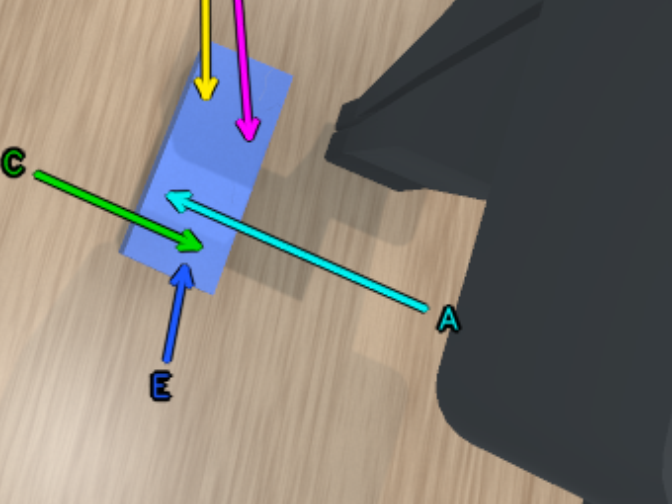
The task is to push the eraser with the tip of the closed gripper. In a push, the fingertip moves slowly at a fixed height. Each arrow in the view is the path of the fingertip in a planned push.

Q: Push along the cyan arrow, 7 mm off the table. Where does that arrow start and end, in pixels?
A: From (424, 308) to (170, 195)

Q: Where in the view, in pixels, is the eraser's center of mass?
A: (205, 164)

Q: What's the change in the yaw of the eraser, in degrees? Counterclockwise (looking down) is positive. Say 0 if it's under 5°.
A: -40
